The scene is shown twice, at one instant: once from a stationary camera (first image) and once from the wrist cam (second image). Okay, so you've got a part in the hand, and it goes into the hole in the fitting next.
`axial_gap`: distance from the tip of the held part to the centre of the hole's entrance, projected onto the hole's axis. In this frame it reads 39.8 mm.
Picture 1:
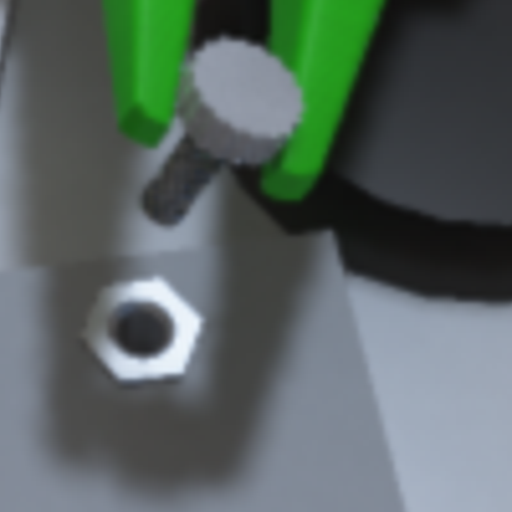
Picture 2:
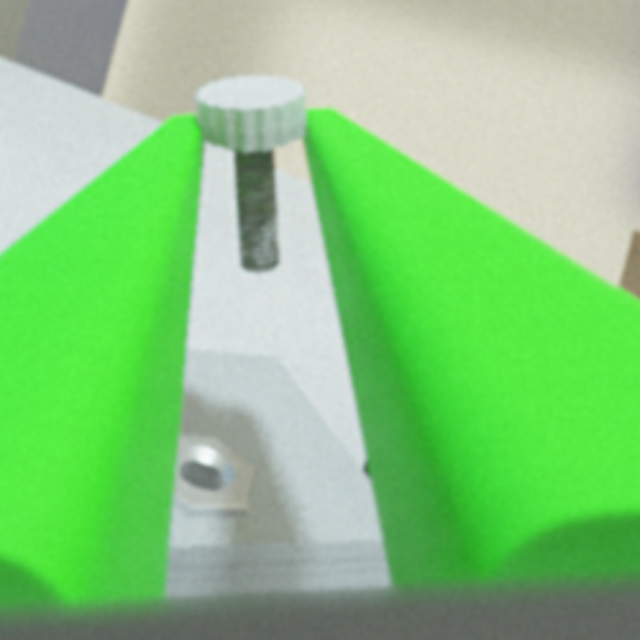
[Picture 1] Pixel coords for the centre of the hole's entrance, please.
(141, 329)

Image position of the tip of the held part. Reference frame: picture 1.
(160, 208)

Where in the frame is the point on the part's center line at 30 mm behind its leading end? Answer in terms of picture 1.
(239, 99)

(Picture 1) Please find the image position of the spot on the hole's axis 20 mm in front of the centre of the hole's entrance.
(149, 274)

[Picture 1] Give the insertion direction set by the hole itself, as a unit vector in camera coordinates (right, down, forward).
[0.03, 0.57, 0.82]

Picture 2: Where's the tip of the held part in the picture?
(259, 263)

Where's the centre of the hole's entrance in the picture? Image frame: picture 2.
(203, 467)

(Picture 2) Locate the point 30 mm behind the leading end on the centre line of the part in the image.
(251, 108)

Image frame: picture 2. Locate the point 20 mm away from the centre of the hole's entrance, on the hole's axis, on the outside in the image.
(232, 364)

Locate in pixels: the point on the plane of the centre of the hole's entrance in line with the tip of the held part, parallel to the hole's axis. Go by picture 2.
(203, 472)

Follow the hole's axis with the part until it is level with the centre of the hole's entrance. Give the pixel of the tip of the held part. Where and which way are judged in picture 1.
(143, 321)

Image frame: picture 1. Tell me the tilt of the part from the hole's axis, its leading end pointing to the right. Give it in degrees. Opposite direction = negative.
-19

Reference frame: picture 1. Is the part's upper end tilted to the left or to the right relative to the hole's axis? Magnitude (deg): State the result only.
right, 19°

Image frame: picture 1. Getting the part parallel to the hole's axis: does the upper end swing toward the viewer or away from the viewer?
toward

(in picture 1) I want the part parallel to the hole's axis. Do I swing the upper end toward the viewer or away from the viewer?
toward

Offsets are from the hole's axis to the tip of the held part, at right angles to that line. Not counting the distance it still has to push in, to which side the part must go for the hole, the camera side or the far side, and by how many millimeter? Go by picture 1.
To the camera side, 1 mm.

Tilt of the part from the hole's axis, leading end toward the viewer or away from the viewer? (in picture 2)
away
